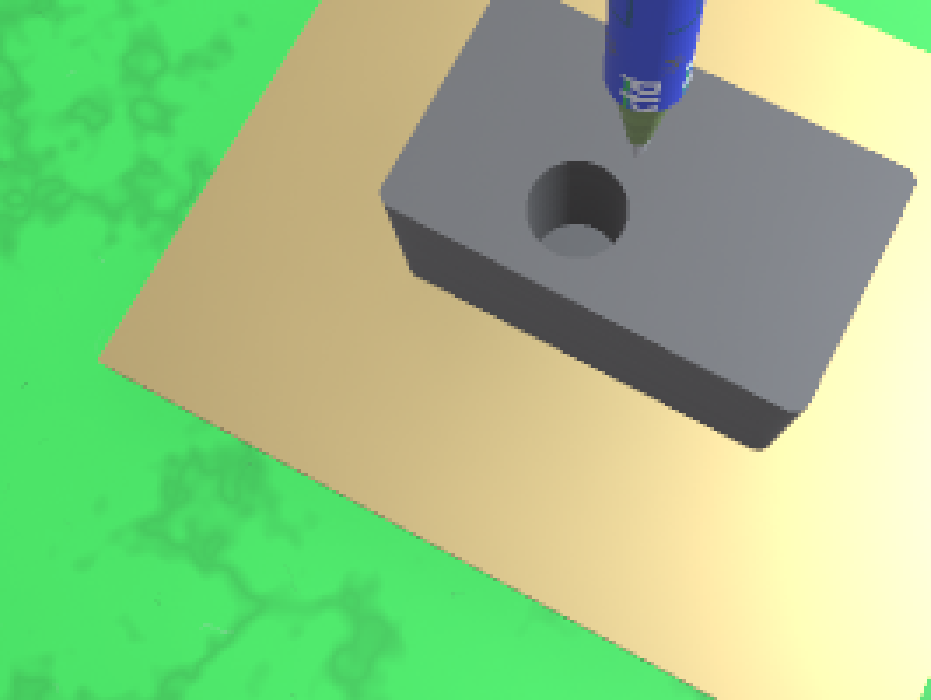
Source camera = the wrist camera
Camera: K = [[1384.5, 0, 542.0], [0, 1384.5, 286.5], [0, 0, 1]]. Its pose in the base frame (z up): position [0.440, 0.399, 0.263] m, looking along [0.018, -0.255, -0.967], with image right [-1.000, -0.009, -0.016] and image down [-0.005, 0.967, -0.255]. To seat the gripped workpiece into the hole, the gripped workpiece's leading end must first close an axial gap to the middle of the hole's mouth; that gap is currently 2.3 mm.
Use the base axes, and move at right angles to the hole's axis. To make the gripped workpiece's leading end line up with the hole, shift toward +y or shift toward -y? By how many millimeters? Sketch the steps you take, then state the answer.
Move to the right ≈ -9.5 mm, along [-1.00, 0.09, 0.00]
Move away from the viewer ≈ -10.3 mm, along [-0.09, -1.00, 0.00]
y: -9.5 × 0.09 + -10.3 × -1.0 = 9.4 mm
=> +y, 9.4 mm
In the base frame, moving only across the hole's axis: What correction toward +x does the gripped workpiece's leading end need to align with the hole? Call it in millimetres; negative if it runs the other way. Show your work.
Move to the right ≈ -9.5 mm, along [-1.00, 0.09, 0.00]
Move away from the viewer ≈ -10.3 mm, along [-0.09, -1.00, 0.00]
x: -9.5 × -1.0 + -10.3 × -0.09 = 10.4 mm
=> 10.4
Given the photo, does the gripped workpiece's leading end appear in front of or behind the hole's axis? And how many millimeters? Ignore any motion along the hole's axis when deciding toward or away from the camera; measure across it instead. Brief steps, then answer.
Leading end at (637, 153), hole at (577, 208)
Gap along the axis ≈ 2.3 mm
Pushed straight in, it lands at (636, 158)
Its miss has a component of 55.5 px away from the viewer
Scale that way ≈ 5.38 px/mm
Offset = 55.5 / 5.38 = 10.3 mm
=> behind, 10.3 mm
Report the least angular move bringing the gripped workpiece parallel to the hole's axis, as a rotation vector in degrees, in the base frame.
[-3, 0, 0]
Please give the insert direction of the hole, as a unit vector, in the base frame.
[0.00, 0.00, -1.00]
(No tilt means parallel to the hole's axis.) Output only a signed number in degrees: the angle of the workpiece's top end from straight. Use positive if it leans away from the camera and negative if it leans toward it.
3
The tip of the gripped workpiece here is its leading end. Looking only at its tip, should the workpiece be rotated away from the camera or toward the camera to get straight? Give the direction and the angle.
Away from the camera, 3°
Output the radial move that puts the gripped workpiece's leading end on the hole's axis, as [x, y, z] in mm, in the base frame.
[10.4, 9.5, 0.0]
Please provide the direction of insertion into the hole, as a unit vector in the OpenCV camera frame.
[0.02, 0.26, 0.97]
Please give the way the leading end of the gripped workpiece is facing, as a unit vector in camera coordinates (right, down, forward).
[0.02, 0.30, 0.95]
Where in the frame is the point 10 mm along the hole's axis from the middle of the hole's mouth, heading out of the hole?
(578, 190)
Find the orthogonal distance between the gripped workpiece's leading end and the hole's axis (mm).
14.0 mm
